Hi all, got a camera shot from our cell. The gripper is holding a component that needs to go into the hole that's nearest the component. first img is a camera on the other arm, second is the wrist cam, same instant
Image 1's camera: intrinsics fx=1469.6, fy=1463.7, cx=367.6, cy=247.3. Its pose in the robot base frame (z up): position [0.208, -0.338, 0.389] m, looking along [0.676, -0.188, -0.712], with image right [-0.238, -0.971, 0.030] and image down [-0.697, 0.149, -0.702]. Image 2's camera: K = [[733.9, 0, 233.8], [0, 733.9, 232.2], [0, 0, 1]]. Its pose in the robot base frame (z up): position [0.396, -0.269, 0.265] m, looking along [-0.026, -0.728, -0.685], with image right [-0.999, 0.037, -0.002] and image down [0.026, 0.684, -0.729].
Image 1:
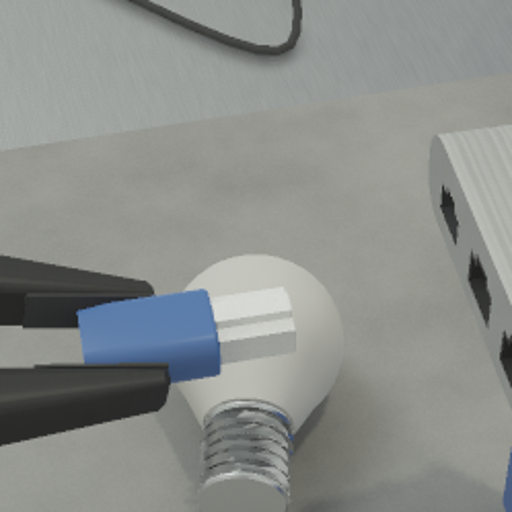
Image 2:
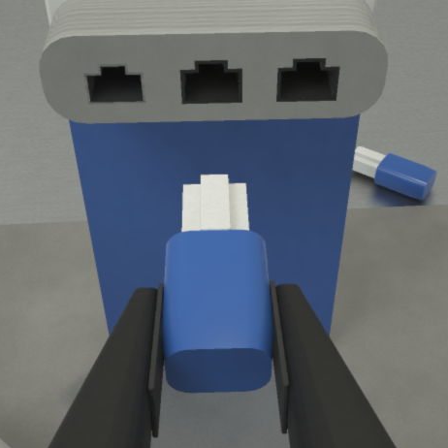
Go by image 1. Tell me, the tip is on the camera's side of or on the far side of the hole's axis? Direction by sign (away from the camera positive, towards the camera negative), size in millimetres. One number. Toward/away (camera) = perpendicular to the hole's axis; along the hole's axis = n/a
0.0
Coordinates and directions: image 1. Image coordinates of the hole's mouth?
(479, 288)
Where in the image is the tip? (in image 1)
(290, 319)
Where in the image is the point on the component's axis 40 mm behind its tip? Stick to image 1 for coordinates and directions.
(83, 351)
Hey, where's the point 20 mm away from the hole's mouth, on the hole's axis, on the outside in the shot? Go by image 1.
(382, 304)
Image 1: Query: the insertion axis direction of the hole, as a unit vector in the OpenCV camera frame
[0.97, -0.15, 0.19]
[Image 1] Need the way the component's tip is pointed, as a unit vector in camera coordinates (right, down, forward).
[0.97, -0.15, 0.19]
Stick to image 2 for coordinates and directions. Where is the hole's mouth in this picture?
(211, 86)
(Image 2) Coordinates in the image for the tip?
(214, 196)
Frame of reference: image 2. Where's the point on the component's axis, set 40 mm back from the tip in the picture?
(218, 370)
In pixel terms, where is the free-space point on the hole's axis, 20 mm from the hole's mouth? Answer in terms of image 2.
(213, 138)
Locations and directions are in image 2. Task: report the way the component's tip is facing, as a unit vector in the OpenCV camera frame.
[-0.03, -0.68, 0.73]
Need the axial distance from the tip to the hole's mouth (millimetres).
38.6 mm
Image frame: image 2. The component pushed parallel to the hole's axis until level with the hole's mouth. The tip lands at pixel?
(211, 86)
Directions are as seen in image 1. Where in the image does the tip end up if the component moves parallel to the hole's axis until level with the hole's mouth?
(479, 288)
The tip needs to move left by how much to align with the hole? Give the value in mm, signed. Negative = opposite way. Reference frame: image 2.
0.0
